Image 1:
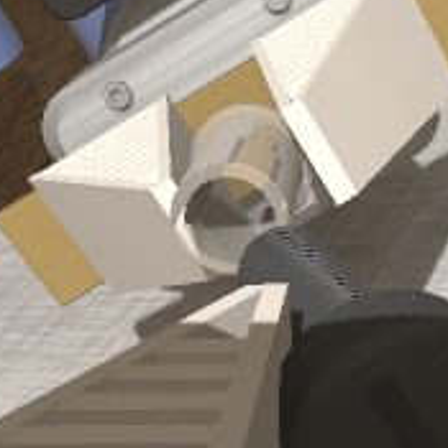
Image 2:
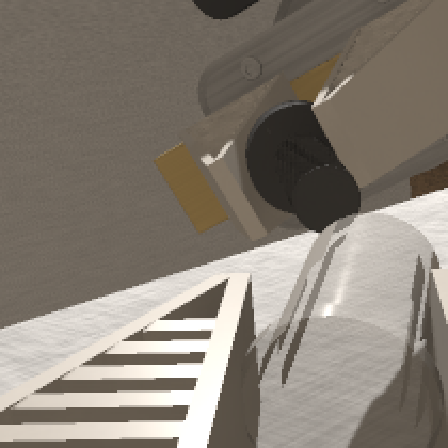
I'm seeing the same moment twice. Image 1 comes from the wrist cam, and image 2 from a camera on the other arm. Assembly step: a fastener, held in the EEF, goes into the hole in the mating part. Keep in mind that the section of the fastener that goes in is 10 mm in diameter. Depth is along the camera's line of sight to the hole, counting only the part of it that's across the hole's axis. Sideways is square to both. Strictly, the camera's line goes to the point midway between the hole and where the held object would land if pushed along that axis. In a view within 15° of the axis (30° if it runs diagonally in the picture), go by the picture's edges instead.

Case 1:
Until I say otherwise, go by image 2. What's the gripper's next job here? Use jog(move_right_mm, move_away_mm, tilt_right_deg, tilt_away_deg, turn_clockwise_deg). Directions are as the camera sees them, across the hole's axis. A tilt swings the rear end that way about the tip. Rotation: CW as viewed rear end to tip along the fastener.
jog(8.5, -4.6, 13, -14, 0)
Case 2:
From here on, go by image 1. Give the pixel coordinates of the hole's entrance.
(230, 221)
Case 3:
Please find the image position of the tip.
(283, 269)
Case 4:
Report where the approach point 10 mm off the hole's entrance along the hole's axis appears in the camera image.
(219, 247)
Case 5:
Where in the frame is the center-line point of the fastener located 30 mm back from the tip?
(376, 388)
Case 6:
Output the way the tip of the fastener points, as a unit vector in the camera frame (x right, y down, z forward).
[-0.37, -0.42, 0.83]
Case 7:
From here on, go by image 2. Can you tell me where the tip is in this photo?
(327, 201)
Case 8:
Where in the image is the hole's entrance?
(373, 275)
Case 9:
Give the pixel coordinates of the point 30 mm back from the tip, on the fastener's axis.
(303, 163)
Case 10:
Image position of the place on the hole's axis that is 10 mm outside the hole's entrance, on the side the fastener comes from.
(382, 239)
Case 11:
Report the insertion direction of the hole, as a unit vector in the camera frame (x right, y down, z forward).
[-0.15, 0.52, -0.84]
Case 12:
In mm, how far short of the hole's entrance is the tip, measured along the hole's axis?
25.9 mm
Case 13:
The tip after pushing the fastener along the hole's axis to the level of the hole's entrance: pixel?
(290, 283)
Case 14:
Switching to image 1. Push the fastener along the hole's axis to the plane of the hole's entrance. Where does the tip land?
(300, 196)
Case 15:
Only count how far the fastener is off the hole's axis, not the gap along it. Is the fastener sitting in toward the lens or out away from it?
in
